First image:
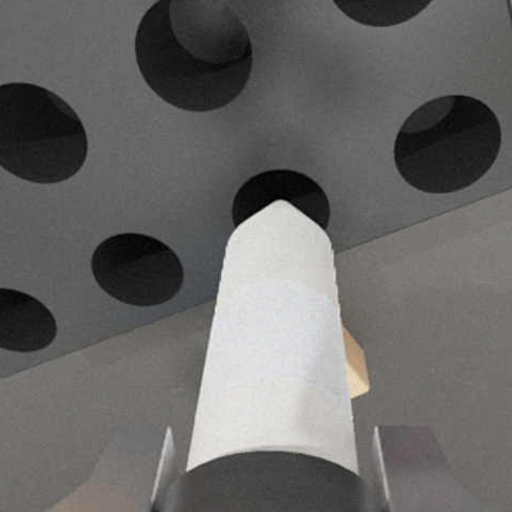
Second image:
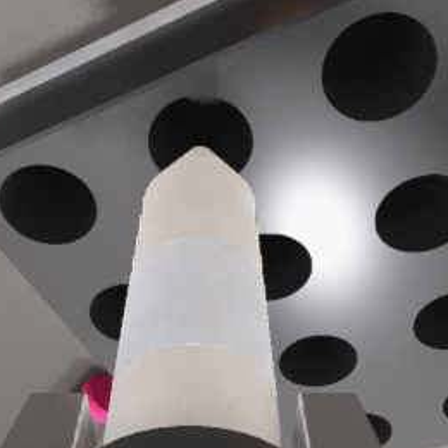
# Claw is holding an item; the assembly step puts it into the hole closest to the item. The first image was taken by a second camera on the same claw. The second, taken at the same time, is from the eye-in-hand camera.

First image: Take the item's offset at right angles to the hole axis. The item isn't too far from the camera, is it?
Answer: No, it isn't.
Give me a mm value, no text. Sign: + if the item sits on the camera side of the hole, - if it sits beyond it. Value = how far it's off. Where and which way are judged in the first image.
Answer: 3
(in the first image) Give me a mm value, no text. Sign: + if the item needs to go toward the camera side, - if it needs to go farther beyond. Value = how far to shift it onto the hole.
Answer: -3
